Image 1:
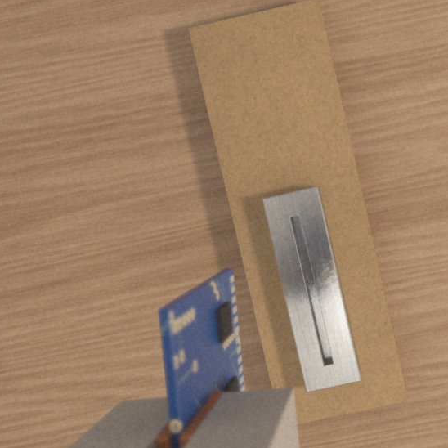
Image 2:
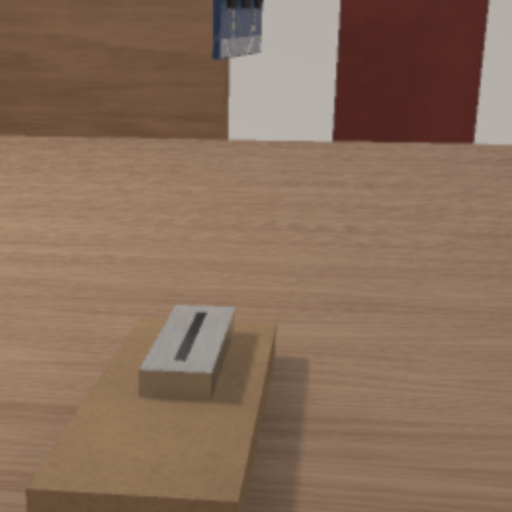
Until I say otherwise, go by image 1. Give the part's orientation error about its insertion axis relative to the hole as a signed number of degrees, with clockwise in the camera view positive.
8°
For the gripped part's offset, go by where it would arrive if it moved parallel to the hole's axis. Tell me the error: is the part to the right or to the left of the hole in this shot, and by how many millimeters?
To the left, 8.4 millimeters
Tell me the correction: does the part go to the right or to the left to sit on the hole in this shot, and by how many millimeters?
To the right, 8.4 millimeters
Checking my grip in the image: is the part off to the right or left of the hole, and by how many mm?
Left, 8.4 mm
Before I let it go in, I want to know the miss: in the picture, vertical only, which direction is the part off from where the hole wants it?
Down
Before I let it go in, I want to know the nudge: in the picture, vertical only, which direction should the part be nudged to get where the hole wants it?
Up
